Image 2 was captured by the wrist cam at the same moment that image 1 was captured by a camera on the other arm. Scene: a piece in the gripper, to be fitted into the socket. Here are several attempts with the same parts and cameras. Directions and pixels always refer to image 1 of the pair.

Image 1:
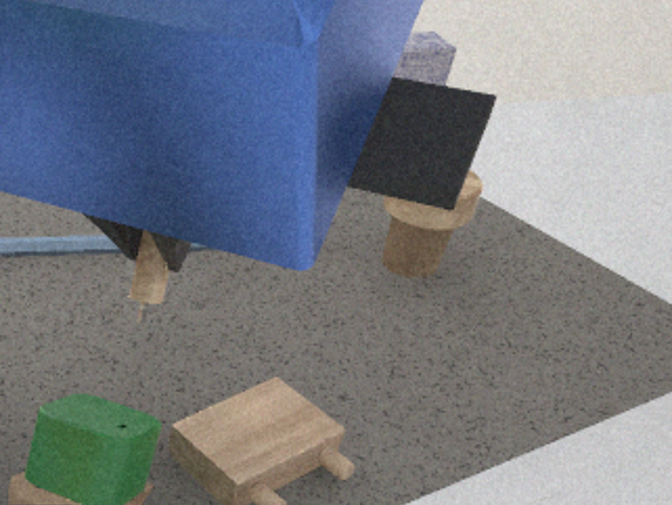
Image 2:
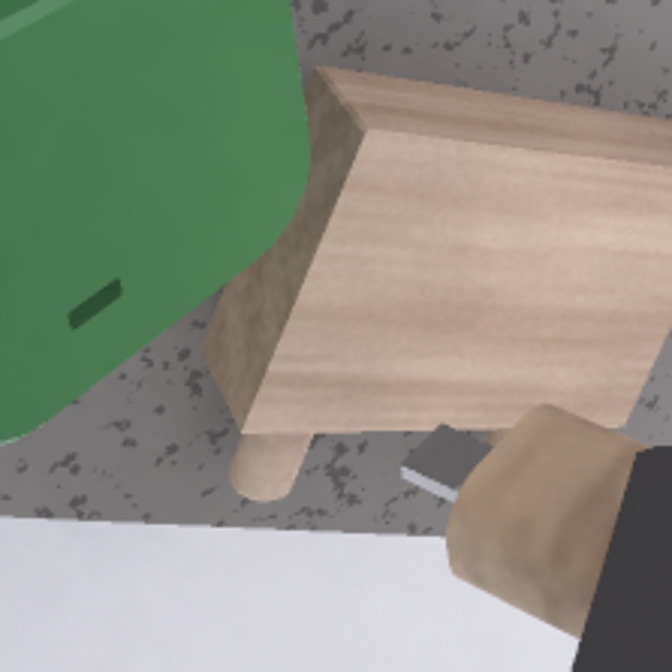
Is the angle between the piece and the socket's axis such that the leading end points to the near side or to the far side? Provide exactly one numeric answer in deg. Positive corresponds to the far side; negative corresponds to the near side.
-1
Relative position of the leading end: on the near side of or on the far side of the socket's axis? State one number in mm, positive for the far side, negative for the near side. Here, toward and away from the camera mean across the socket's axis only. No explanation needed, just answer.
0.3
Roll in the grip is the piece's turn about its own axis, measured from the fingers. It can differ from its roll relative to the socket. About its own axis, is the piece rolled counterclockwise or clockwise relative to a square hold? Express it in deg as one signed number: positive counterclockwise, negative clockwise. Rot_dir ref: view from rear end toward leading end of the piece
0
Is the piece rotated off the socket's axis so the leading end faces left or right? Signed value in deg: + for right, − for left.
2
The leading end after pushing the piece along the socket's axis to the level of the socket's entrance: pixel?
(114, 424)

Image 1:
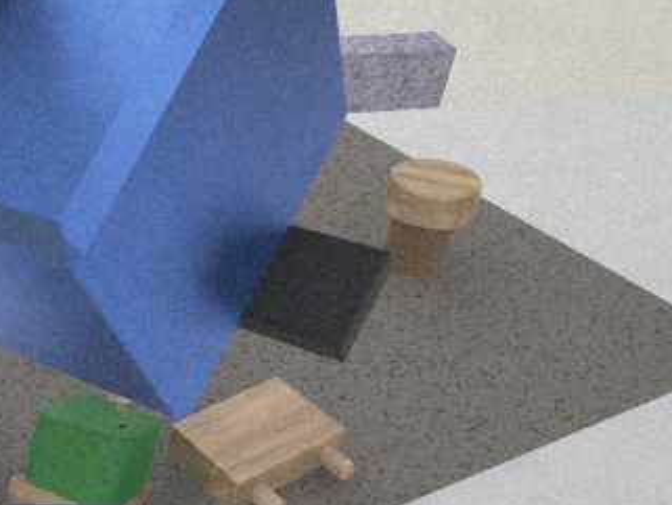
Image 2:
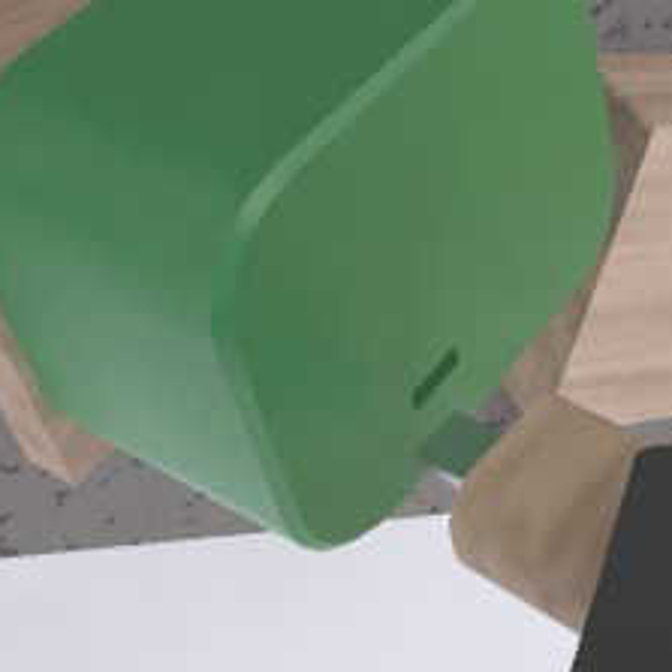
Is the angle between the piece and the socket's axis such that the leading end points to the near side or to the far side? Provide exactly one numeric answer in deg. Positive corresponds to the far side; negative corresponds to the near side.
3
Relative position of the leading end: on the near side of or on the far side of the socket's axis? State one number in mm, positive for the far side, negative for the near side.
-3.1
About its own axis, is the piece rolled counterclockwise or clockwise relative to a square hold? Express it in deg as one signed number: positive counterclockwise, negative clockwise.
5
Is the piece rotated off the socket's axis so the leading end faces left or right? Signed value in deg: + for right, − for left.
4
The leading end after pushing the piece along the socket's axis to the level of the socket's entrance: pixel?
(116, 428)

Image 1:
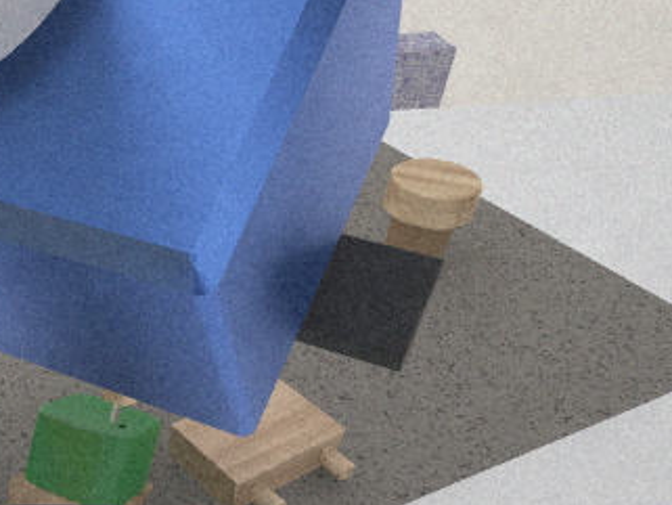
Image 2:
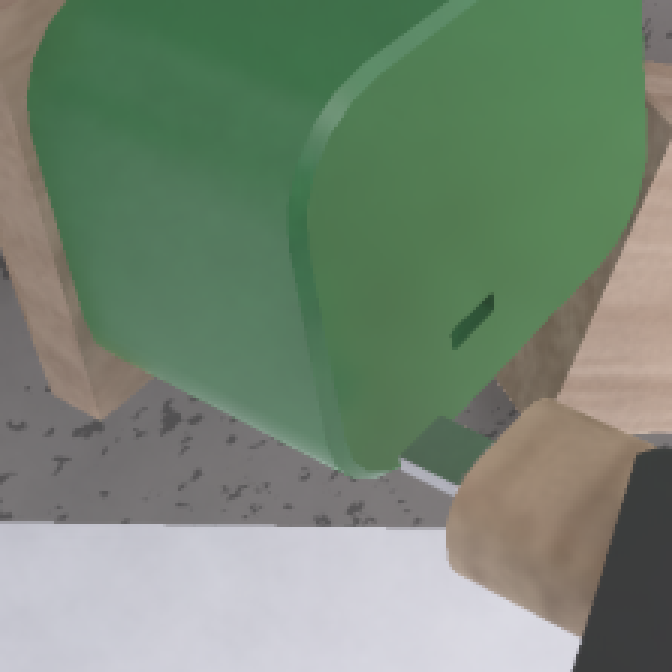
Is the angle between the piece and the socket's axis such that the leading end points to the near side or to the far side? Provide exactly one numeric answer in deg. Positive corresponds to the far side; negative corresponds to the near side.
0
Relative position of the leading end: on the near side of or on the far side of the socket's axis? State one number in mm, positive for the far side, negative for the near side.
-8.3
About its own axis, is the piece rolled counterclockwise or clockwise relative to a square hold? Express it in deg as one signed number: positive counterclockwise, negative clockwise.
0
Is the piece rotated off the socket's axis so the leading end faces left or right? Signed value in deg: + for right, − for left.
0
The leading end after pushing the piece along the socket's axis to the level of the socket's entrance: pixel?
(111, 432)

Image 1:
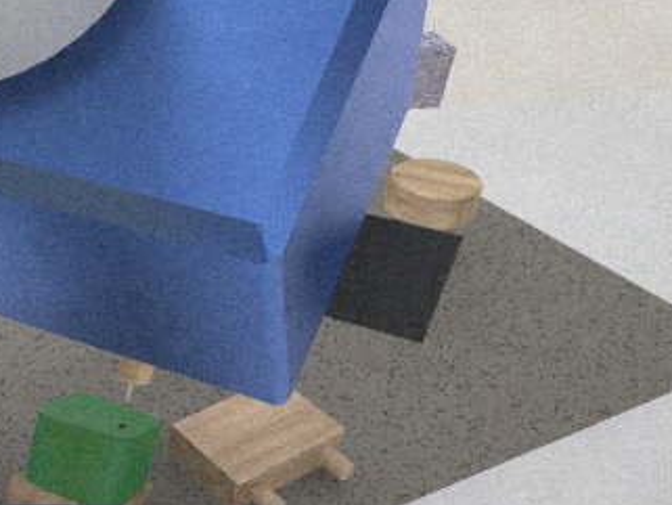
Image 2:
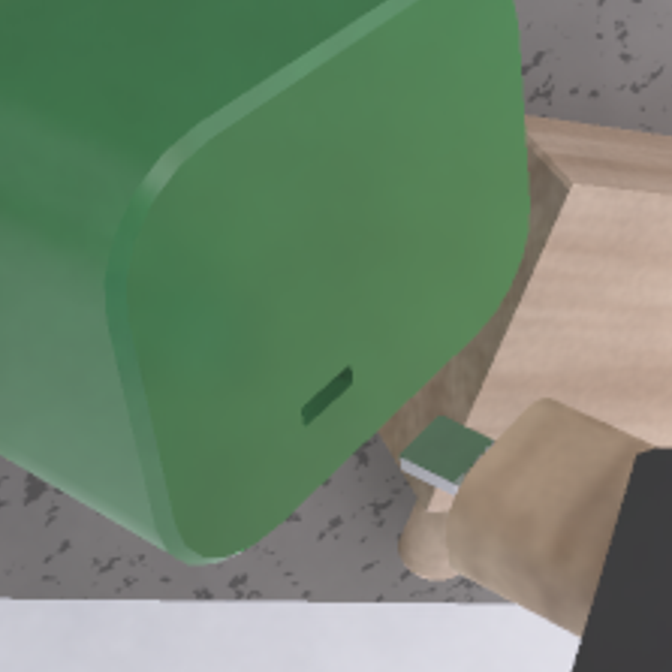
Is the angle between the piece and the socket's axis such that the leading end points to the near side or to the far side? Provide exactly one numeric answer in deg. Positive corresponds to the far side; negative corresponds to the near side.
0
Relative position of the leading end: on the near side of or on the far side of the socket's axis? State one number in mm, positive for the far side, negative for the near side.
0.0
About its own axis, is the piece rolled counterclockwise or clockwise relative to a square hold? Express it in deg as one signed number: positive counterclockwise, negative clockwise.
0
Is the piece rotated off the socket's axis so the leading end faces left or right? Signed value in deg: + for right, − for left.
0
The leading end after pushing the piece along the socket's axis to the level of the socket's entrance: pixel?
(122, 426)
